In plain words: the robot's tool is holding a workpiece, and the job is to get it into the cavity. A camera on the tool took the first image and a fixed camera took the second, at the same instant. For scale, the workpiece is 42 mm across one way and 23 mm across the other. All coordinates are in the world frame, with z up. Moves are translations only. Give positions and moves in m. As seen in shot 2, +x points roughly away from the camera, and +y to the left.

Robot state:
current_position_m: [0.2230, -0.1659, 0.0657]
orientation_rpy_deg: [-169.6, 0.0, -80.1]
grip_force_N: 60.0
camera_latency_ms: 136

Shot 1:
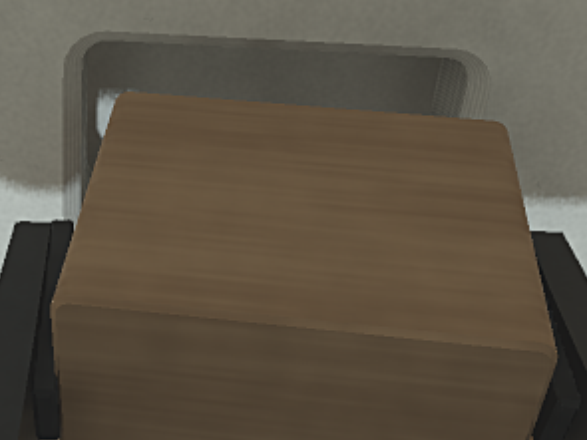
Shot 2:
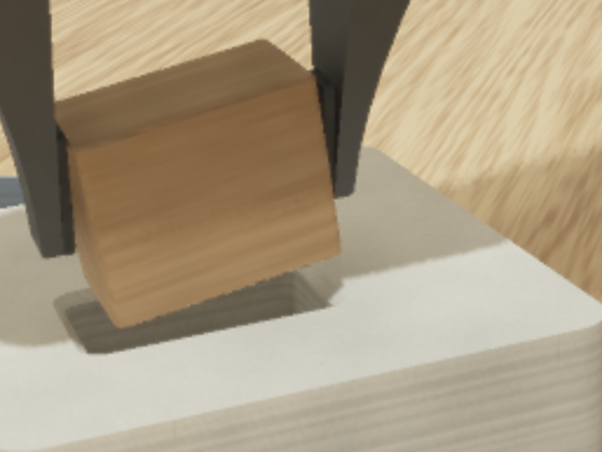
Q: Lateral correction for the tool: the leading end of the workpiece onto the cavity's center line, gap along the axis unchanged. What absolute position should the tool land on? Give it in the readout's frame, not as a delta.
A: [0.2233, -0.1627, 0.0657]
